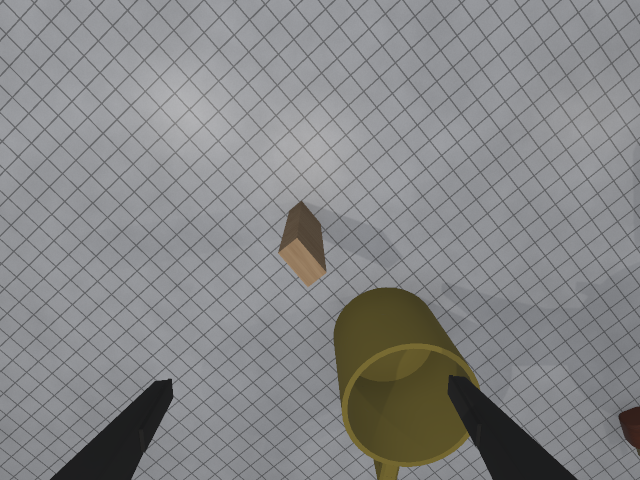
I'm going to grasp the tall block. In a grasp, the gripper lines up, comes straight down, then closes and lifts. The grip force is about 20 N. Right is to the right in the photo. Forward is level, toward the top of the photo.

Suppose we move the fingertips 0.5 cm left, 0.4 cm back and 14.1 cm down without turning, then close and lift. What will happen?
It's held firmly, and lifts cleanly.

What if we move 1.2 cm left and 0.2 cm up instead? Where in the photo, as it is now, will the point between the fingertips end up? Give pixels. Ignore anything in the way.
(260, 391)

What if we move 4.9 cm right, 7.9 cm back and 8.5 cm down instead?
(415, 432)

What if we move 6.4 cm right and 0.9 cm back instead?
(578, 416)

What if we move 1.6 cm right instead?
(377, 385)

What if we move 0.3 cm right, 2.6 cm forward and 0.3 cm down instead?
(322, 274)

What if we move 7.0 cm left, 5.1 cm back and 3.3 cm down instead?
(99, 469)

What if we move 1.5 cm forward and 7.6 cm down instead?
(310, 243)
